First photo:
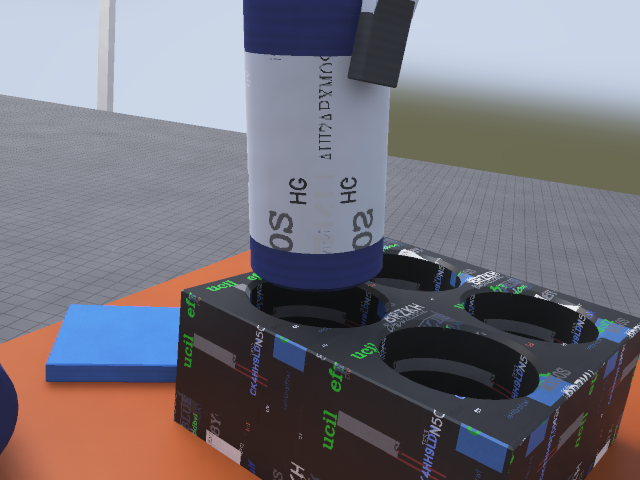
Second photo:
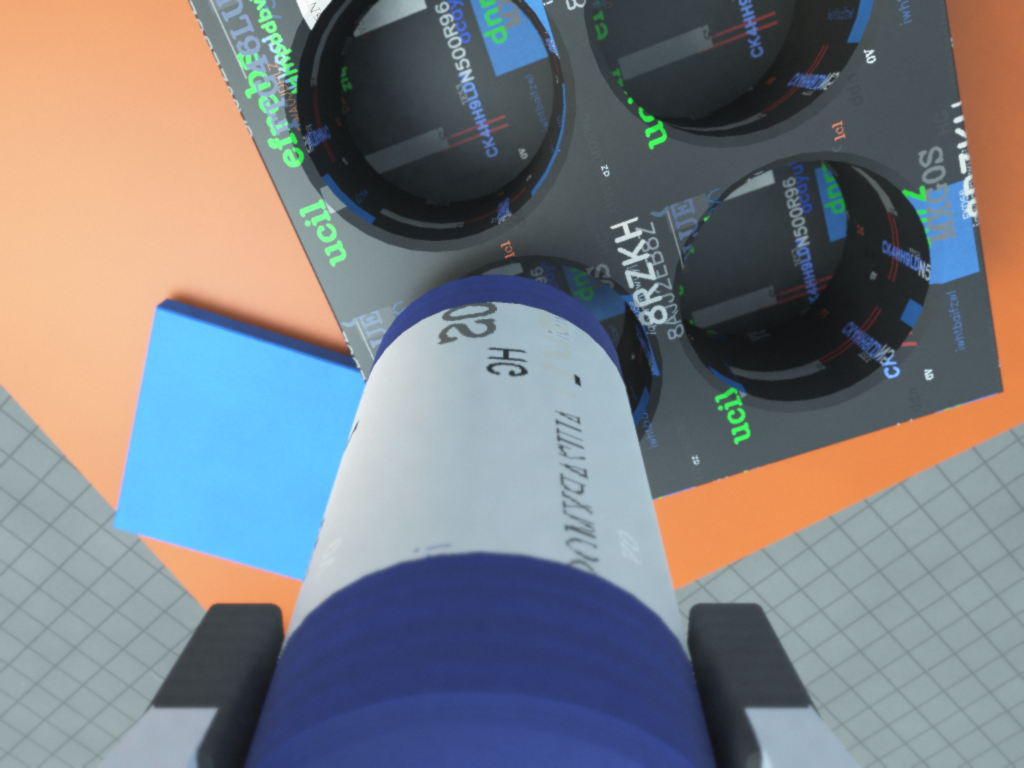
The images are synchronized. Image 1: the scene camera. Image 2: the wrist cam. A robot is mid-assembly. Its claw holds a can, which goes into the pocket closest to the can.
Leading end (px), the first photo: (316,266)
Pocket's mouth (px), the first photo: (318,297)
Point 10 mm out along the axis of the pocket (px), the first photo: (321,273)
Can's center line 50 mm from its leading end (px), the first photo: (317,147)
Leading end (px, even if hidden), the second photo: (496,386)
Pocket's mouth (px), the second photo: (533,381)
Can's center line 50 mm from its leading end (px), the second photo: (491,533)
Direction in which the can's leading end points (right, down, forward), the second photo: [0.01, -0.49, 0.87]
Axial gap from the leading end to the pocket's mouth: 9.8 mm
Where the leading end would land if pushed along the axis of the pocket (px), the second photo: (497,370)
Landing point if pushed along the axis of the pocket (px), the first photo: (313,288)

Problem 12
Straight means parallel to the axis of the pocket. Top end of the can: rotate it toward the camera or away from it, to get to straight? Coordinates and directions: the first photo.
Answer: Away

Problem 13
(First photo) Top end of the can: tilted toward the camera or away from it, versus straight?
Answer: Toward

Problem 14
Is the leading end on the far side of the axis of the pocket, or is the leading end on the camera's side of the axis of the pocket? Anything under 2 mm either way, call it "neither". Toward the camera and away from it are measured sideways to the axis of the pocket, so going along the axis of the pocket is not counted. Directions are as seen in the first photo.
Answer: Far side

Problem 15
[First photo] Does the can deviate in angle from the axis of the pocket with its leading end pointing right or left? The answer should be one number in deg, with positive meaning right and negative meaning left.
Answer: 6

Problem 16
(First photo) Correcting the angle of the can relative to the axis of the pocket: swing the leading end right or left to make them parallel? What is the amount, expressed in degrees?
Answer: Left, 6°
